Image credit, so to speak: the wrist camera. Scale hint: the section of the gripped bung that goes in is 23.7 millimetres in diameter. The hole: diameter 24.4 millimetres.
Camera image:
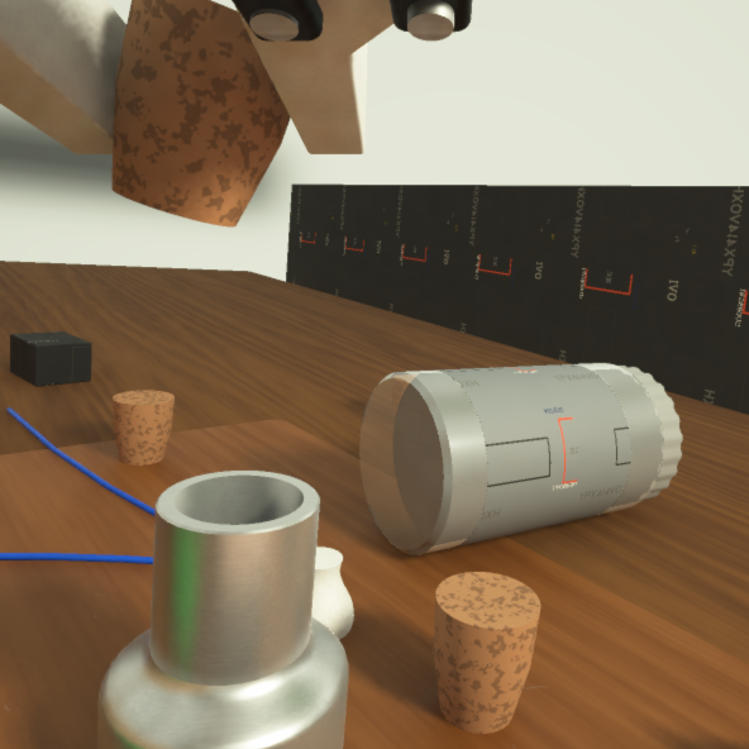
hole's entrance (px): (240, 497)
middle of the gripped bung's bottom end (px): (176, 207)
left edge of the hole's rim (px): (174, 500)
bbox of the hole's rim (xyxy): [174, 475, 303, 524]
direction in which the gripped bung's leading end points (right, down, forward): [-0.33, 0.93, 0.14]
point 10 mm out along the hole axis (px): (243, 449)
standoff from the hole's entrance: 56 mm
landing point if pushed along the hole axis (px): (161, 555)
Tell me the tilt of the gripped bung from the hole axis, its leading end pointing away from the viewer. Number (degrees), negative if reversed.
+6
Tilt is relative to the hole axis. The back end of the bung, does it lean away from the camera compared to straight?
No
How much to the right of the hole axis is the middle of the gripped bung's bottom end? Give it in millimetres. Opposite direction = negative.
-13
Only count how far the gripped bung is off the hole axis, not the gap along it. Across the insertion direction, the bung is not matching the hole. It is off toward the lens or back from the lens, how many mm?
Toward the lens, 22 mm.
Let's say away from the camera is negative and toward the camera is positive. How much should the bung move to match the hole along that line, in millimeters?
-22 mm
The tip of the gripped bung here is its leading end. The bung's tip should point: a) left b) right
b
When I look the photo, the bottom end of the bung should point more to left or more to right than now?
right
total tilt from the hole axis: 14°
